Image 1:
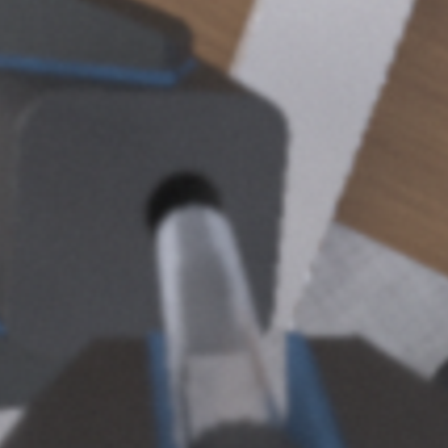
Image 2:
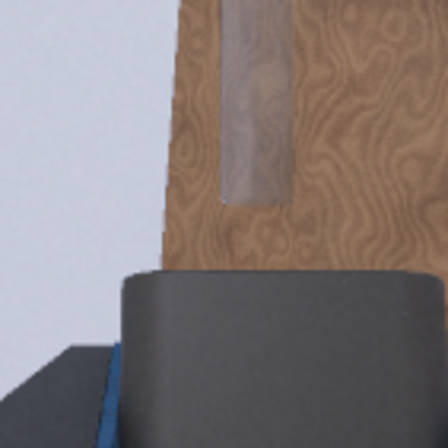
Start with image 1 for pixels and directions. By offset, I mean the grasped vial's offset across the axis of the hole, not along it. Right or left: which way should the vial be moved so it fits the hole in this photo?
right

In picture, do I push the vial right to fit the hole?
Yes

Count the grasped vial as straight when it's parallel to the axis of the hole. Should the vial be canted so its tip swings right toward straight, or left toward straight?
Left

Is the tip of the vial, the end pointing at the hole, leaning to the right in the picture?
Yes

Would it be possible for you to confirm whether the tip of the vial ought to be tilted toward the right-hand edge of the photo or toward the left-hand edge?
It ought to be tilted toward the left-hand edge.
